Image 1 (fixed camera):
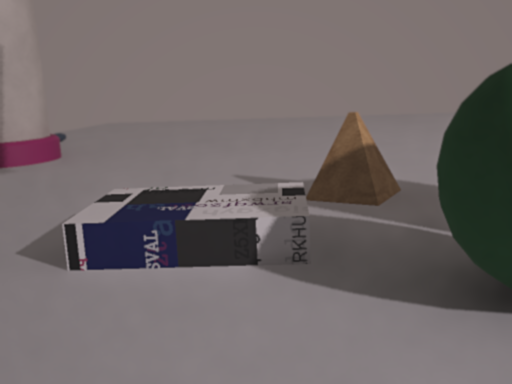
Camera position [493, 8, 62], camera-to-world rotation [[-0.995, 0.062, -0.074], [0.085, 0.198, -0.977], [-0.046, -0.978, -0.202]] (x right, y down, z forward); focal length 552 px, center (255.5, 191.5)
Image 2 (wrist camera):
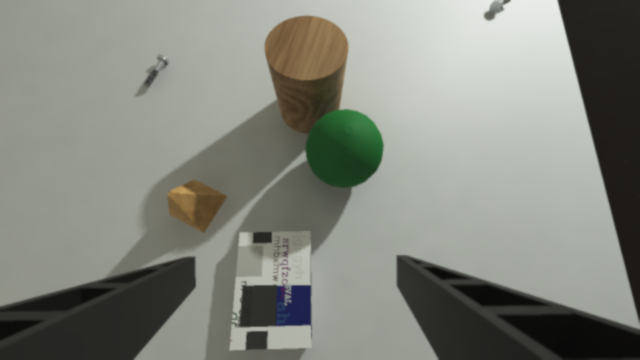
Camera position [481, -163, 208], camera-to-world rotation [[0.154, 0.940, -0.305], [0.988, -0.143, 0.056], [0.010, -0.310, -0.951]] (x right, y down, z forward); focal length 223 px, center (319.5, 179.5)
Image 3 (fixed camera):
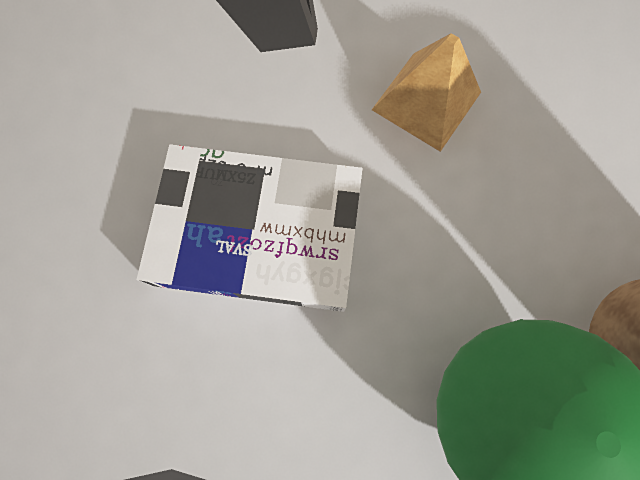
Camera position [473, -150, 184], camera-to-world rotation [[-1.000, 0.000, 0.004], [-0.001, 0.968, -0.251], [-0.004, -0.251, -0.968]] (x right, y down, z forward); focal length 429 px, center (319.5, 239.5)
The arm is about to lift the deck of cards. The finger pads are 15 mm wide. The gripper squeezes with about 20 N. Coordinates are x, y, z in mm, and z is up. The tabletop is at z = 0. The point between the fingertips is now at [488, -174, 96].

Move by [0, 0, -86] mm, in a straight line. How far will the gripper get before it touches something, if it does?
About 77 mm
